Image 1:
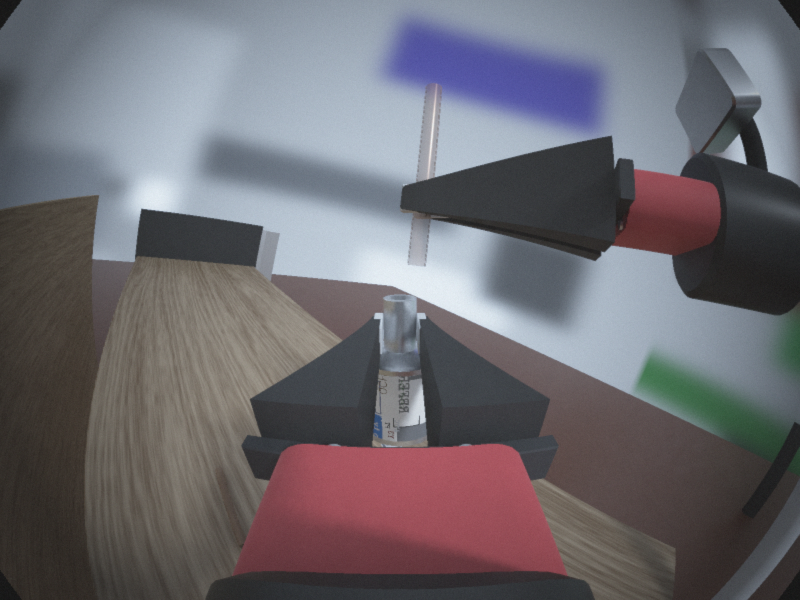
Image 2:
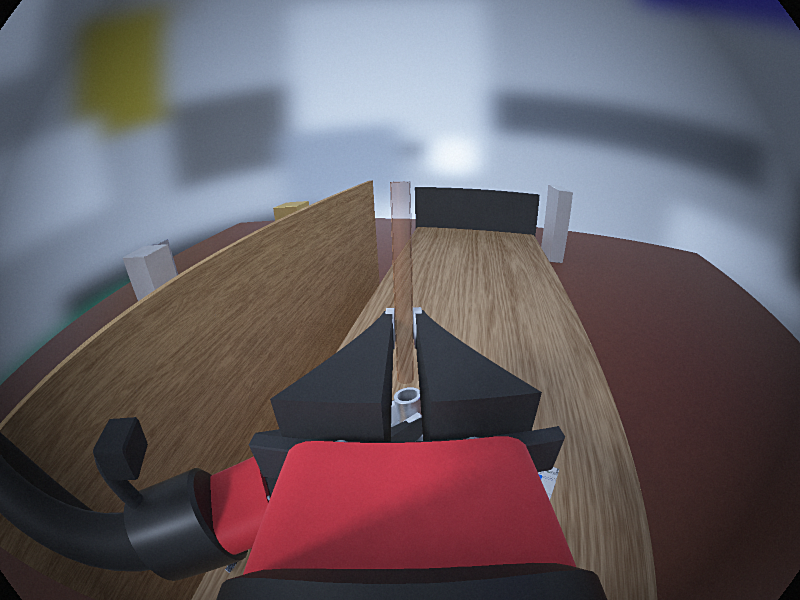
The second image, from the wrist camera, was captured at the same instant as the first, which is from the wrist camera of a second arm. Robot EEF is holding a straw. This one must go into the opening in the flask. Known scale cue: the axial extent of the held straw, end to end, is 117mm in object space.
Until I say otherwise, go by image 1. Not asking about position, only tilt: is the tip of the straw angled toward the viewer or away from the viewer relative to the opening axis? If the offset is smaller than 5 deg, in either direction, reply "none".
Toward

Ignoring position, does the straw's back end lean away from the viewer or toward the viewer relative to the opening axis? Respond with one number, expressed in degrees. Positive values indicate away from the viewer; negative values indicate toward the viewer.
6

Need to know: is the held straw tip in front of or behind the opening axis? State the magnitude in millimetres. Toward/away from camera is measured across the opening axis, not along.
In front, 3 mm

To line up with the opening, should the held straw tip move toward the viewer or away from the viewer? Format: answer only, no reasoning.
Away

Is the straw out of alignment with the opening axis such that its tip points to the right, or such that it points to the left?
Left
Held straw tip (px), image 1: (416, 265)
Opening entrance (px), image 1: (399, 297)
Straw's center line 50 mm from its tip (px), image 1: (425, 180)
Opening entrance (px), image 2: (407, 395)
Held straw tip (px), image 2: (405, 379)
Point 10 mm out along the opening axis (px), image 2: (404, 383)
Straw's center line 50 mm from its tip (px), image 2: (403, 304)
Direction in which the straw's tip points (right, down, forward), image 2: [0.03, 0.95, 0.32]
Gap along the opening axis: 19 mm
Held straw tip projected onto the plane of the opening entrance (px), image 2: (410, 403)
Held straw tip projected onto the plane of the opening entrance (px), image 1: (416, 298)
